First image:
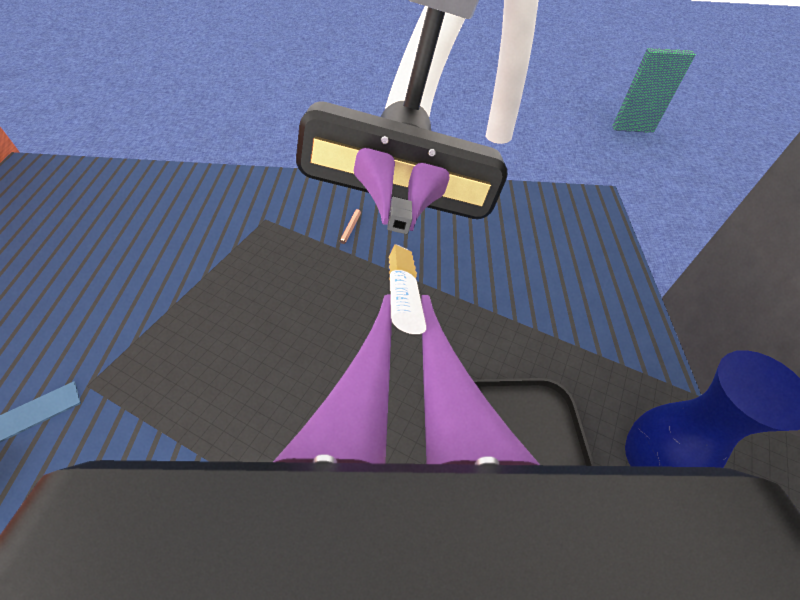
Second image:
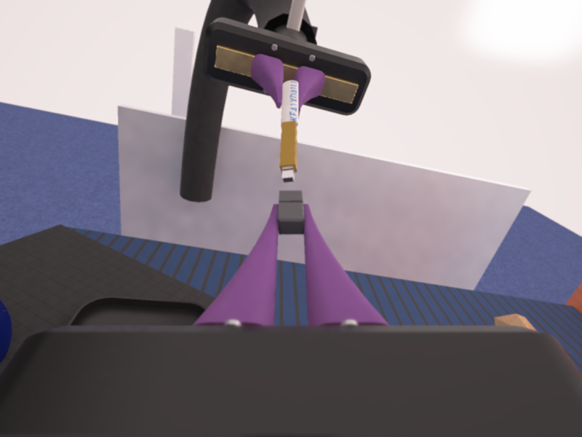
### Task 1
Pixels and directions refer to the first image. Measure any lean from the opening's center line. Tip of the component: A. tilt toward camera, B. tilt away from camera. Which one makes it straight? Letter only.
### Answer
A
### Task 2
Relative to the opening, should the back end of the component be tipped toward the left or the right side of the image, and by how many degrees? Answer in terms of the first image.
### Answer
Toward the left side, 2 degrees
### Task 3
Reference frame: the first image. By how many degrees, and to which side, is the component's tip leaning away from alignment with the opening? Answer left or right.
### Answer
2 degrees, left
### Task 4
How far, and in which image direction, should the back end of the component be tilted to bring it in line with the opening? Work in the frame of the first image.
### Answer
2° to the left
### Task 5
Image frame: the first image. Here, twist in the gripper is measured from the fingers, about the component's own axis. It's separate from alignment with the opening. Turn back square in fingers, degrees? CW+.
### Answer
-25°
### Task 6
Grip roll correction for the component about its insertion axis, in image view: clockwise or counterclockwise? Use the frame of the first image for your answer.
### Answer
counterclockwise
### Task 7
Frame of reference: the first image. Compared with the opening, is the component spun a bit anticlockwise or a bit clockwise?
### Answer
clockwise
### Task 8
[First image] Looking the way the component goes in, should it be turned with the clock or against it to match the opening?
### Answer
Against it
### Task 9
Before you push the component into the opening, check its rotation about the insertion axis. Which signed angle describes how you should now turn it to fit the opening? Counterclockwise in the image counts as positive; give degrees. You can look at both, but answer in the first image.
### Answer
+11°
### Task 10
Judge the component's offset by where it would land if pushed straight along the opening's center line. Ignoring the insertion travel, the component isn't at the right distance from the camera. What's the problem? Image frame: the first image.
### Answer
It's too far from the camera.
